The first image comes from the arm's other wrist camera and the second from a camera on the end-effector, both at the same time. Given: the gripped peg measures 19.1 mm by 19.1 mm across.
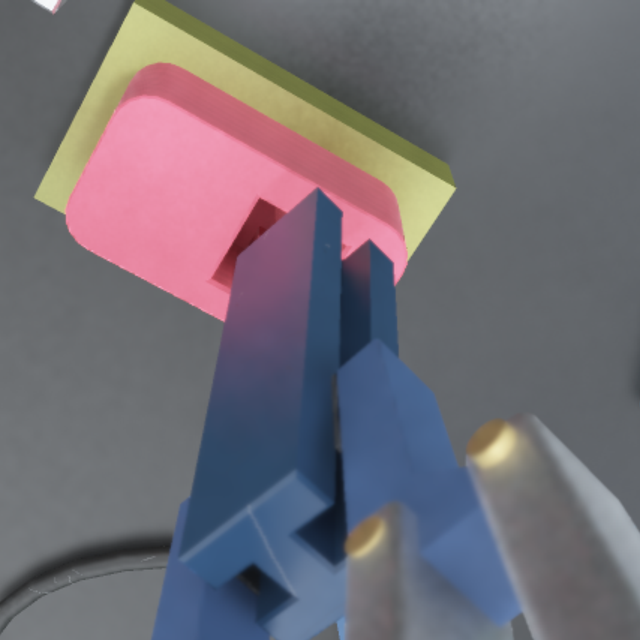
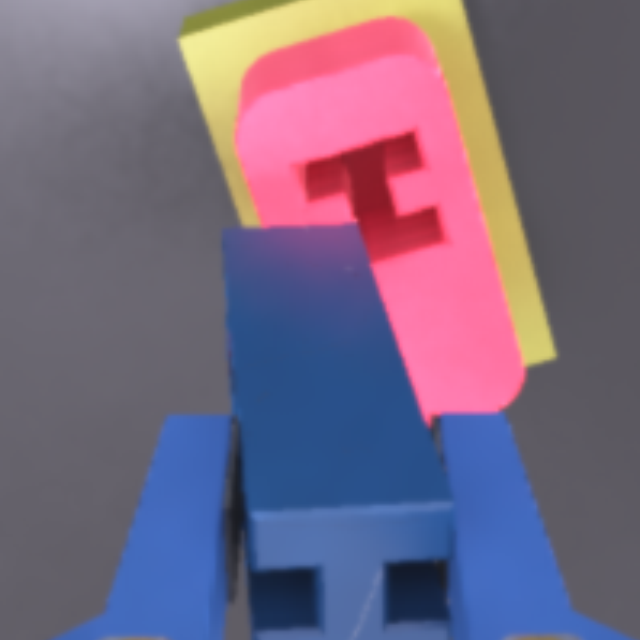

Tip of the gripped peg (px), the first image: [315, 257]
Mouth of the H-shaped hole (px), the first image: [278, 263]
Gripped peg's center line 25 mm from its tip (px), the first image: [310, 326]
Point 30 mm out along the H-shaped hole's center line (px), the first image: [274, 327]
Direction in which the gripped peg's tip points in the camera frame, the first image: [0.06, -0.50, 0.87]
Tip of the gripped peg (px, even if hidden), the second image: [290, 286]
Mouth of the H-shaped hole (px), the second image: [371, 206]
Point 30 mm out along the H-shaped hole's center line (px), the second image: [381, 276]
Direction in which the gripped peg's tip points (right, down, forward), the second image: [-0.08, -0.39, 0.92]
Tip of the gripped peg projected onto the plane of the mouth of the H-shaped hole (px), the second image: [290, 226]
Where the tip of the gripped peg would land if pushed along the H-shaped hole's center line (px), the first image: [315, 209]
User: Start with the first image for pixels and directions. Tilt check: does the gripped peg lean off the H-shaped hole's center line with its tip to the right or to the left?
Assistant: Right
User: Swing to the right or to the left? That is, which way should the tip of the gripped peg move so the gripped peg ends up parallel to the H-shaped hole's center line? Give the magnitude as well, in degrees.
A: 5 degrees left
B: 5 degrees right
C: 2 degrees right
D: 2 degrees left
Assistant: D
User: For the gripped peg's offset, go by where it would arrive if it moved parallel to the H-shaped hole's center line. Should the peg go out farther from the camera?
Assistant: Yes
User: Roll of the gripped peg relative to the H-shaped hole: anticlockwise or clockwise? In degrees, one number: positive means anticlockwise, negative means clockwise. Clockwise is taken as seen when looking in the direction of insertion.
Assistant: -16
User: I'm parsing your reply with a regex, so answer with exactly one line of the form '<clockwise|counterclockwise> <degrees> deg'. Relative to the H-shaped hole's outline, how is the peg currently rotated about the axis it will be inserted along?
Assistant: clockwise 16 deg
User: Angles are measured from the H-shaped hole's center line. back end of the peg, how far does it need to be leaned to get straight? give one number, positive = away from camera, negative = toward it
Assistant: -4°
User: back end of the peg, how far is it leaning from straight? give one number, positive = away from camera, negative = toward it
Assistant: +4°
